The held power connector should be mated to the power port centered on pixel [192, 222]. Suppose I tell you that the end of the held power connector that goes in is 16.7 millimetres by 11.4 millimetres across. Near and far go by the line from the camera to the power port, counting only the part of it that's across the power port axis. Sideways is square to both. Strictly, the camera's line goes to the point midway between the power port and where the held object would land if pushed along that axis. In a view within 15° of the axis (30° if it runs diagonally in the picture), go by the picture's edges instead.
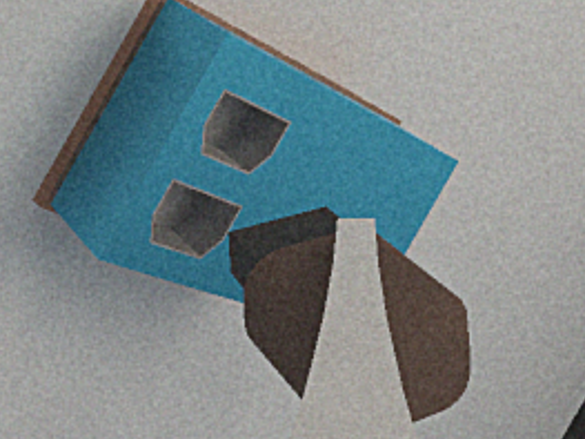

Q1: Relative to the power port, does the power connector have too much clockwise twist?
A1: No.

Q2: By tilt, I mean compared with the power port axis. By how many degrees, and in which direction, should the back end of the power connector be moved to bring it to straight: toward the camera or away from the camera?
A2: 7°, away from the camera

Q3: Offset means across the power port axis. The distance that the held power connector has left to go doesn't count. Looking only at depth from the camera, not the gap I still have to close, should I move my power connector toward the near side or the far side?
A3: Toward the far side.

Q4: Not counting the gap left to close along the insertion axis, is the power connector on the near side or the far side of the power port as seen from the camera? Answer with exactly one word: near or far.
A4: near

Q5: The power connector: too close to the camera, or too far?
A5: Too close

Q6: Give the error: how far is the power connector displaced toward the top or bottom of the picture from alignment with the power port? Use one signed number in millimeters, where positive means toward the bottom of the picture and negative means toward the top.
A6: -6.1 mm

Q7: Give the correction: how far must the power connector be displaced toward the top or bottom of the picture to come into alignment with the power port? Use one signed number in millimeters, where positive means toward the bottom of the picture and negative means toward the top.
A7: +6.1 mm
